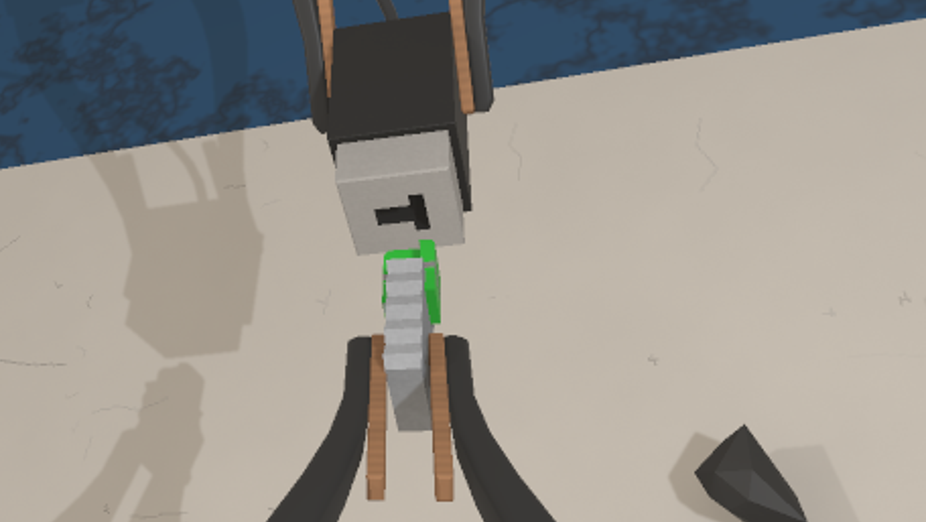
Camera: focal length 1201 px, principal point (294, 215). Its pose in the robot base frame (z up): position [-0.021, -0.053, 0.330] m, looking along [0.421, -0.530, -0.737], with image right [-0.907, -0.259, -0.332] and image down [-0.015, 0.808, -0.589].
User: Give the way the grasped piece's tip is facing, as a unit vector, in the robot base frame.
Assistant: [0.23, -0.97, -0.10]
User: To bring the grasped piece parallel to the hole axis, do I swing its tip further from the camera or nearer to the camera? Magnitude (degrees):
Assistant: nearer, 0.3 degrees
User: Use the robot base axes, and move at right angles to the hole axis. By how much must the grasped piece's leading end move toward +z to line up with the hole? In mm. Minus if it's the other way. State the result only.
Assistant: -0.7
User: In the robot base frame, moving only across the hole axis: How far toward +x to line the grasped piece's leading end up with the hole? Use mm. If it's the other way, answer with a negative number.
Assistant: 1.9
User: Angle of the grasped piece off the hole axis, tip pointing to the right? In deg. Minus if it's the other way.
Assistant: 0.9
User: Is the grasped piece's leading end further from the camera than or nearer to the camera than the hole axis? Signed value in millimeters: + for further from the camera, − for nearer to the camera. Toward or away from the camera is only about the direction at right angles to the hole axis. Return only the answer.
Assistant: -1.2
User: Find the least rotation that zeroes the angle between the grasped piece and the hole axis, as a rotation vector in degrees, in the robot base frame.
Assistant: [0, 0, 1]
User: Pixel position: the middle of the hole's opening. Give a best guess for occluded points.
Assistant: (401, 214)
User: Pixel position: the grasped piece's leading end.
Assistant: (411, 255)
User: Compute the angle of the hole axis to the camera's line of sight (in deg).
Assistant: 46.6 degrees
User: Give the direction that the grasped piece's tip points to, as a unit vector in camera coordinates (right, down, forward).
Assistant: [0.08, -0.72, 0.69]
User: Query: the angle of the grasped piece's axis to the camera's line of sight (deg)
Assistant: 48.3 degrees
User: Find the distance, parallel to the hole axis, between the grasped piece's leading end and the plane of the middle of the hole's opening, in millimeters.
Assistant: 10.8 mm
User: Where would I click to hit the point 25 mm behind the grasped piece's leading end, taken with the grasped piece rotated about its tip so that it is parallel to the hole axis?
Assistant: (412, 376)
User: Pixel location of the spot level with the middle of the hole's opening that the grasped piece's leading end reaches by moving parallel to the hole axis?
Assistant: (410, 209)
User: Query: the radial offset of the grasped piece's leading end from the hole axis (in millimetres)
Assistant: 2.1 mm
